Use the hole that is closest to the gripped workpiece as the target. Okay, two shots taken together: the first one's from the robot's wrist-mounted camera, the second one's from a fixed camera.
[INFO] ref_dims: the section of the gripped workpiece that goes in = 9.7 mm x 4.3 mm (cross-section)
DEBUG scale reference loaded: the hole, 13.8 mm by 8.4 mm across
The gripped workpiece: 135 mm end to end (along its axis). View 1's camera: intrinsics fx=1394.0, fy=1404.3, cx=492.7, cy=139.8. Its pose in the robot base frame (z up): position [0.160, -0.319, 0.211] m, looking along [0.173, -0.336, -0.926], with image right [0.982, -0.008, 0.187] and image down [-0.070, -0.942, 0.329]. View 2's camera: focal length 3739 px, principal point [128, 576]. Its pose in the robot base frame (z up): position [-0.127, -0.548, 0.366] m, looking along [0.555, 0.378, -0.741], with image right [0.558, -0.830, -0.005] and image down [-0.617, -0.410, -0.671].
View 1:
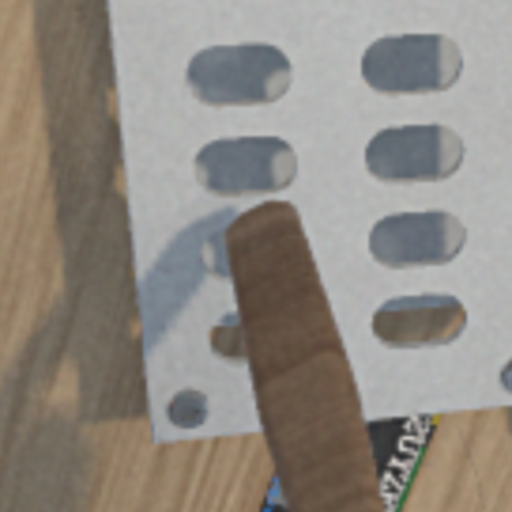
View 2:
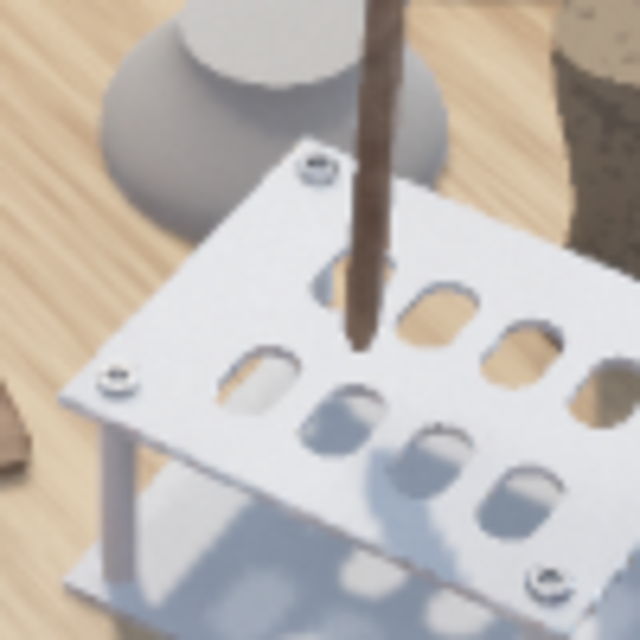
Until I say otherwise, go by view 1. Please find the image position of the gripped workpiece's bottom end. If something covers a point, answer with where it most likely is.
[258, 215]

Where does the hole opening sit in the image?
[246, 166]

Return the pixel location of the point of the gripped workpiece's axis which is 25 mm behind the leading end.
[280, 296]

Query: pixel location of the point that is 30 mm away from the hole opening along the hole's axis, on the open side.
[252, 258]

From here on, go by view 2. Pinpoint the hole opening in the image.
[343, 420]

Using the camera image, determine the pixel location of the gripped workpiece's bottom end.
[362, 338]

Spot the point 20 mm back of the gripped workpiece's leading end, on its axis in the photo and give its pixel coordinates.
[371, 209]

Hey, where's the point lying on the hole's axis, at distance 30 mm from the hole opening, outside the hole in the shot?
[353, 243]

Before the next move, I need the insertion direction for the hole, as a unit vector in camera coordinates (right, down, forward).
[0.01, 0.67, 0.74]

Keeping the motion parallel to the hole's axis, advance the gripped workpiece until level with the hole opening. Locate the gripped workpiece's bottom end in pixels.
[357, 419]

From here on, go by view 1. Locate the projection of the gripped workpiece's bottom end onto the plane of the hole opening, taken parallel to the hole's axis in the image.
[255, 175]

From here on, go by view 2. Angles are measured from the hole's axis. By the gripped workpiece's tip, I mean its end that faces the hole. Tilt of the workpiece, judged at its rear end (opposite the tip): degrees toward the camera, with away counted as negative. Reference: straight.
-4°

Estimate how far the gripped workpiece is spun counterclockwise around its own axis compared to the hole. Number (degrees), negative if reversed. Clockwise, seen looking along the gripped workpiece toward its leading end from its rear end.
23

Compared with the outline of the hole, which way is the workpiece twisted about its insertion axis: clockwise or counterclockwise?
It's twisted counterclockwise.

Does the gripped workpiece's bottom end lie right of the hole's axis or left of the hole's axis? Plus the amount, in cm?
0.17 cm right

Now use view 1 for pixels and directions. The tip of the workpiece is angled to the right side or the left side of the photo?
It is angled to the left side.
